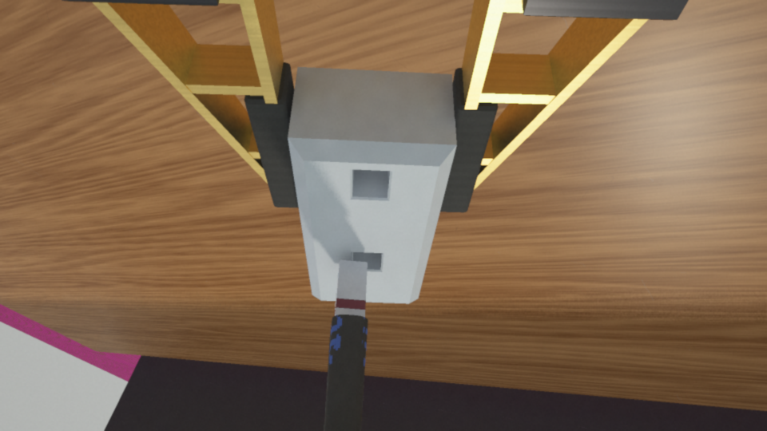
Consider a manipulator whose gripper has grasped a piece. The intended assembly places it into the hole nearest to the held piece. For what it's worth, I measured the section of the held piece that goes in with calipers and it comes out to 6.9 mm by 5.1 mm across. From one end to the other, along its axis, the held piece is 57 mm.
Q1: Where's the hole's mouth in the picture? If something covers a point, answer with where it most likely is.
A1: [366, 262]
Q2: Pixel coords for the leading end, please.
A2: [352, 269]
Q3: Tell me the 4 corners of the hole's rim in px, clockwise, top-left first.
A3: [352, 252], [382, 253], [380, 271], [352, 270]
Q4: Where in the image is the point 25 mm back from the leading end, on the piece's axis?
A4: [343, 407]
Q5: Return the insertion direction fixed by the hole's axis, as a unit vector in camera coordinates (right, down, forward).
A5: [0.02, -0.85, 0.52]
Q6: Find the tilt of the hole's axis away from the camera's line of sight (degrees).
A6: 63°
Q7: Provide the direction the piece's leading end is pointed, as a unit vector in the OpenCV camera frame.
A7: [0.02, -0.83, 0.56]
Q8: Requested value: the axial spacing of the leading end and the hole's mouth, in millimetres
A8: 2 mm
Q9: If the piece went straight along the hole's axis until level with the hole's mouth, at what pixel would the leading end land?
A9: [352, 260]
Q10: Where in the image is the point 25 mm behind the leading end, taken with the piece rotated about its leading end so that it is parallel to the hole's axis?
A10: [344, 408]
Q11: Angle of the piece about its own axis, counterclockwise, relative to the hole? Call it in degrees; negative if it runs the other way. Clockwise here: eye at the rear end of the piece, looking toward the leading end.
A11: -4
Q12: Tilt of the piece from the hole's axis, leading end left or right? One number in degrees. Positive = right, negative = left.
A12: 1
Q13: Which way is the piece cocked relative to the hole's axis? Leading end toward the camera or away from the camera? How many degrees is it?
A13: away, 3°
